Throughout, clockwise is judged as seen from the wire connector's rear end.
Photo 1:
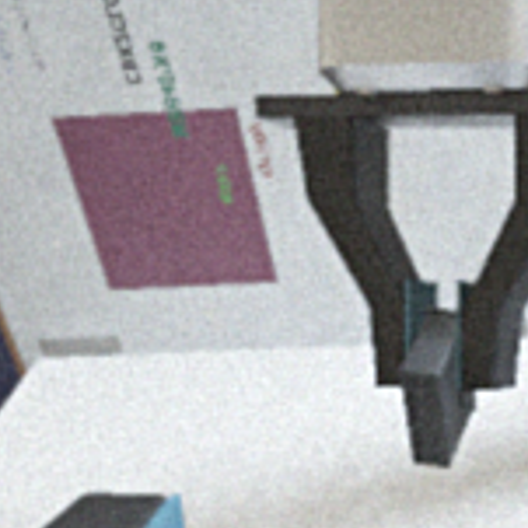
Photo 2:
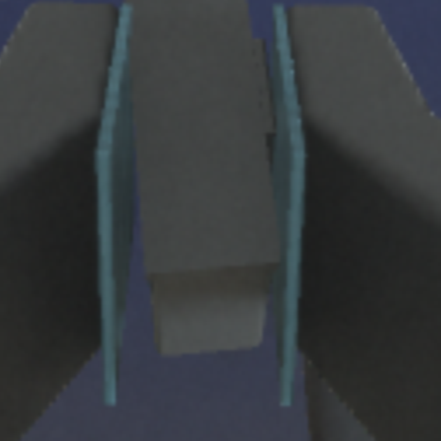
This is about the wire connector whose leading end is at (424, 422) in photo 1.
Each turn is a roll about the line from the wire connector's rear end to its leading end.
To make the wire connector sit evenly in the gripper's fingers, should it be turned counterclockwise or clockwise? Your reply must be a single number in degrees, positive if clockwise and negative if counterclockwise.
5.9
